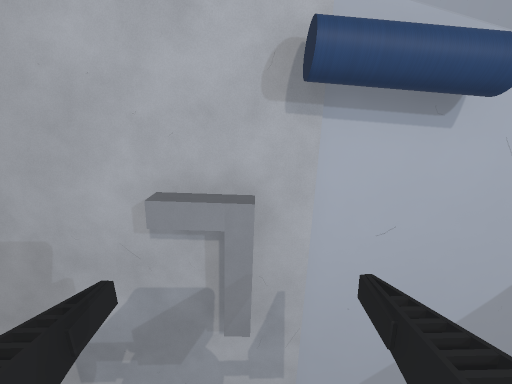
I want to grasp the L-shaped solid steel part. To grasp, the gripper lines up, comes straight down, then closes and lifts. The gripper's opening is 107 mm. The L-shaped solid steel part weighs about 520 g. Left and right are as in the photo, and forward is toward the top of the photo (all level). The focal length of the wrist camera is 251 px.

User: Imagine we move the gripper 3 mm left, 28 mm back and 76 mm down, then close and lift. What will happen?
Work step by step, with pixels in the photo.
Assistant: Open fingertips: (170, 258) and (310, 254)
Their height above the table: 6 mm
Way in: clear.
The fingers overlap it by 15 mm from their tips.
Width at the pads: 20 mm
Once gripped, the pads press on it head-on.
Weight: about 520 g
Center of mass: (223, 249), 13 mm horizontally from the middle of where it's gripped
The pads can hold that.
Answer: It's held firmly, and lifts cleanly.

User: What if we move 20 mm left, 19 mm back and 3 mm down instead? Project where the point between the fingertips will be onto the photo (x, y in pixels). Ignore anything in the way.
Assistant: (196, 319)

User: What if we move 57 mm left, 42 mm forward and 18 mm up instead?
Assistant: (54, 213)
